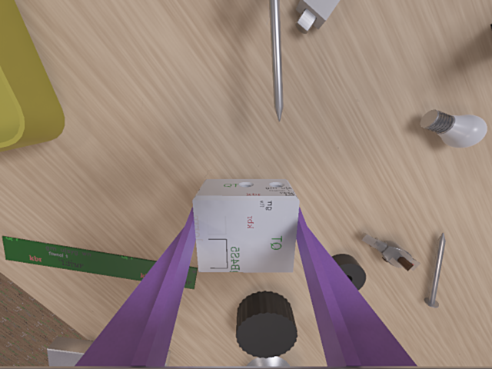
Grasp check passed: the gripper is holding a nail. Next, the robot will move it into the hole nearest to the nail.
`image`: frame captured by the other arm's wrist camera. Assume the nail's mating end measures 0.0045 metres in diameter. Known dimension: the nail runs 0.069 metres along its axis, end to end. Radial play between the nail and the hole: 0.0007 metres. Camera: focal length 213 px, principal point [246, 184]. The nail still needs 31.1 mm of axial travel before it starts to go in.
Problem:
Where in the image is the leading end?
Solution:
[279, 121]
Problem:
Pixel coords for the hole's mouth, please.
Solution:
[276, 184]
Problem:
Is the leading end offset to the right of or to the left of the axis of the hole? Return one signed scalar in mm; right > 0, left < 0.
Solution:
-0.3
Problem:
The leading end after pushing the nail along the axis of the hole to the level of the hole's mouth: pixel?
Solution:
[276, 182]
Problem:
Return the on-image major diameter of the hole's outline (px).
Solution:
11
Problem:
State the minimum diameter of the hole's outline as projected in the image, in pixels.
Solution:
4
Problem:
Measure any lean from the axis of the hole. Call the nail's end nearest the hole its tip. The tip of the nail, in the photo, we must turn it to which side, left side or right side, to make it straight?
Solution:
left
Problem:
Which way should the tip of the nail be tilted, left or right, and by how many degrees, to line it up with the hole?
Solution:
Left, 6 degrees
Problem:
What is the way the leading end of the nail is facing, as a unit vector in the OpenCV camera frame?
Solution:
[0.09, 0.96, 0.26]
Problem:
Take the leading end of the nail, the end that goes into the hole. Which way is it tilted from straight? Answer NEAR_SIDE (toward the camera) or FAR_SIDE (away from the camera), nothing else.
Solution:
NEAR_SIDE
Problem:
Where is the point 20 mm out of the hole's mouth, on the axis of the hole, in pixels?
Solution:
[278, 145]
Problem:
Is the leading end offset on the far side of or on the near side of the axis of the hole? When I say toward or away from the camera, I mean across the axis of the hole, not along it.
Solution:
far side
